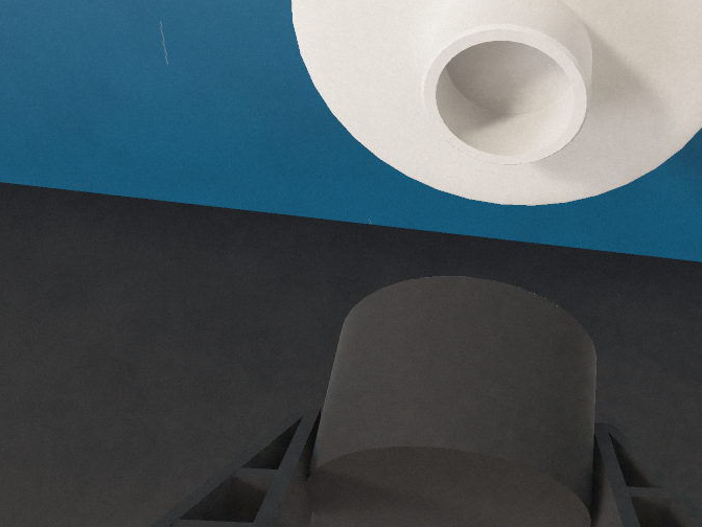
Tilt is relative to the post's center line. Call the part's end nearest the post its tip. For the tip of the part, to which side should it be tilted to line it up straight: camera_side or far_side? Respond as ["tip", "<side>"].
["tip", "far_side"]
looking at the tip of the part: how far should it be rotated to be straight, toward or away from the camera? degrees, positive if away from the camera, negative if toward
+3°
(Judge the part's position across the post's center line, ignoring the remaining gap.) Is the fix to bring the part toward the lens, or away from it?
Toward the lens, 6.3 mm.
